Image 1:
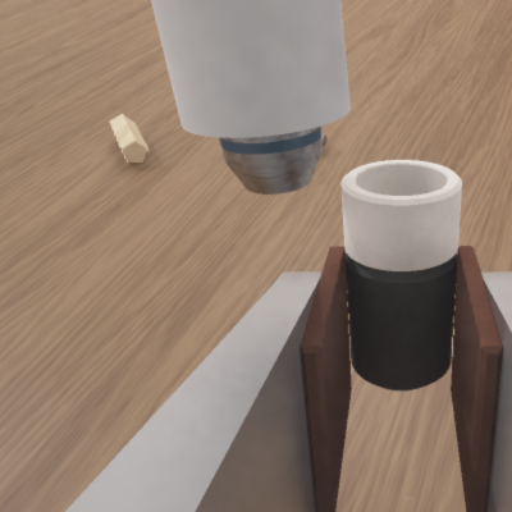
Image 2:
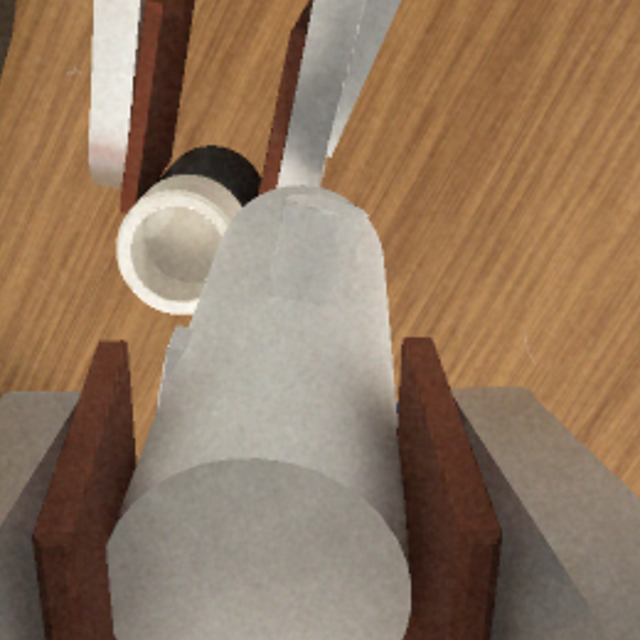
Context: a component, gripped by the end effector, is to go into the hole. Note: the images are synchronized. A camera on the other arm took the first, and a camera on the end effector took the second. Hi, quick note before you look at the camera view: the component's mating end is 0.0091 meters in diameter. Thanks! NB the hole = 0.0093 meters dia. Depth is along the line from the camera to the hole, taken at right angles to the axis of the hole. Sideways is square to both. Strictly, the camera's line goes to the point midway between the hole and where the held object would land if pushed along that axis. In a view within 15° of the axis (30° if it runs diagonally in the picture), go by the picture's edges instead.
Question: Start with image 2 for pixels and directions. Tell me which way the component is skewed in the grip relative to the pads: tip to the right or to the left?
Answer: Right
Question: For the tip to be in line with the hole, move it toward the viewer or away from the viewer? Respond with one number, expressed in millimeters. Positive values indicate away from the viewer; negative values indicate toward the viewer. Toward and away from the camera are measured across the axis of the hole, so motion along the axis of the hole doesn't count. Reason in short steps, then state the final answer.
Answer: Image 2: tip at (302, 249), hole at (177, 255)
Image 1: tip at (278, 182), hole at (401, 178)
Let g be the gap along the axis, d the offset away from image 2's camera, and s the offset to the right in image 2
s ≈ 10.4 mm
In image 2 it looks -7.1 mm out along the axis: 0.33 g + 0.93 d - 0.14 s = -7.1
In image 1 it looks -0.3 mm out along the axis: 0.94 g + 0.33 d + 0.08 s = -0.3
Solving: g = 1.1 mm, d = -6.4 mm
So: 6.4
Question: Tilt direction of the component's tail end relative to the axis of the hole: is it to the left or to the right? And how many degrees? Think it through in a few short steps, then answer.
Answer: Tip at (302, 249)
50 mm back along its center line: (266, 511)
If it were straight, that would be at (226, 499)
The difference has a component of 40.8 px to the right
At about 18.31 px/mm, that's 40.8 / 18.31 = 2.2 mm
Its tail end leans asin(2.2 / 50) = 3° that way, so its tip points to the left
So: Right, 3°
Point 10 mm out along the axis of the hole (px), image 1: (401, 72)
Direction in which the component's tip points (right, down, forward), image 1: [0.05, 0.84, 0.53]
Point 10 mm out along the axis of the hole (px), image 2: (156, 286)
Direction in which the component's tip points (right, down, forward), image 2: [0.10, -0.48, 0.87]
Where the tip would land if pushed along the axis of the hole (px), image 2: (303, 246)
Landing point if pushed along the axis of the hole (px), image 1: (279, 191)
